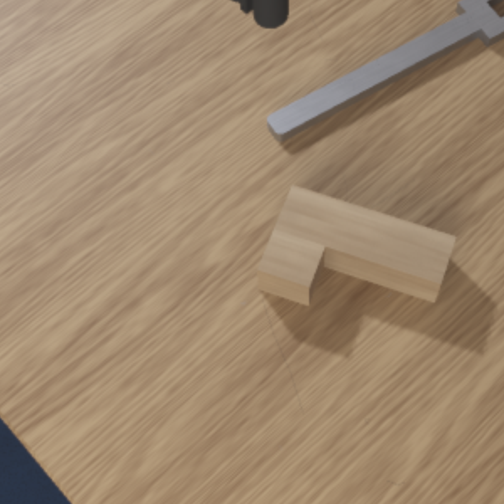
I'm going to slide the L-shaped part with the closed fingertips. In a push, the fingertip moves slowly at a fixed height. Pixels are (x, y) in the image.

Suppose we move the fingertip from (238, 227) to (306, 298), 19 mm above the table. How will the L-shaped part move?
It slides, and turns counterclockwise by about 40° (seen from above).
